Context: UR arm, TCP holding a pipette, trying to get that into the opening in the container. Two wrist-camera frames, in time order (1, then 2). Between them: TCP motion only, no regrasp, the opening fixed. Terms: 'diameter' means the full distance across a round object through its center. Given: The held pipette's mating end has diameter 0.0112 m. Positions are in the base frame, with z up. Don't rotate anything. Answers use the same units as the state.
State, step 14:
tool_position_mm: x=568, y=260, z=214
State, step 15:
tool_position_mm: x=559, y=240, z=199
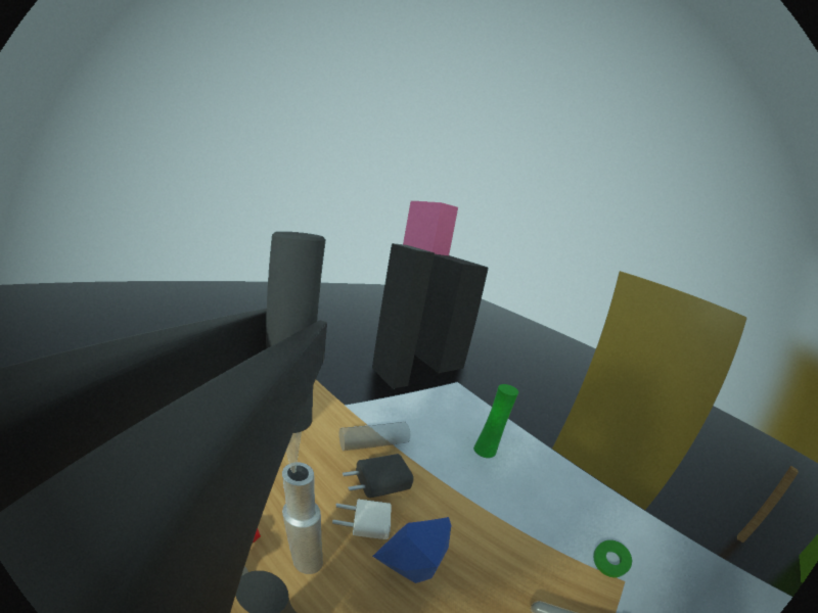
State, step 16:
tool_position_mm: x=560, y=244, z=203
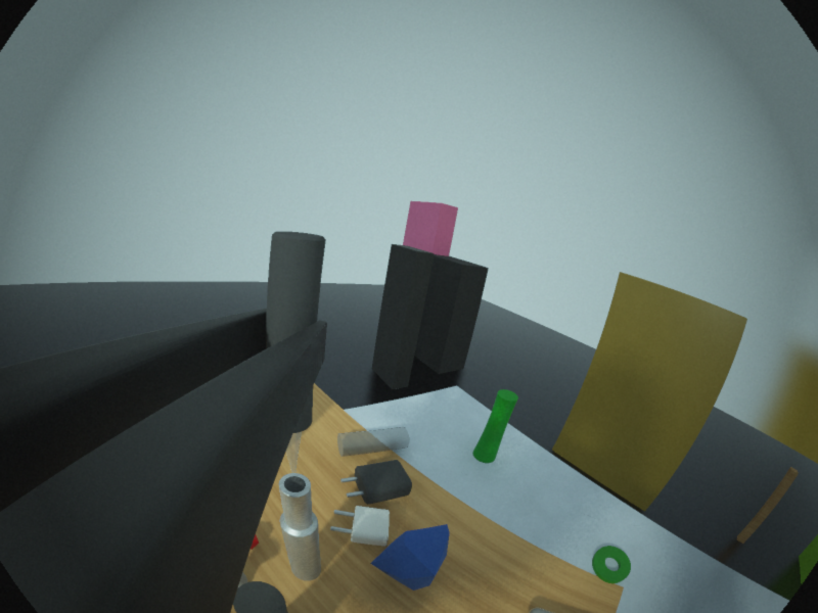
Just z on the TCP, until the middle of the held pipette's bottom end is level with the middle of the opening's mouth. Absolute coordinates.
x=560, y=244, z=192
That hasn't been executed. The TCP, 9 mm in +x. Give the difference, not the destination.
x=9, y=0, z=0
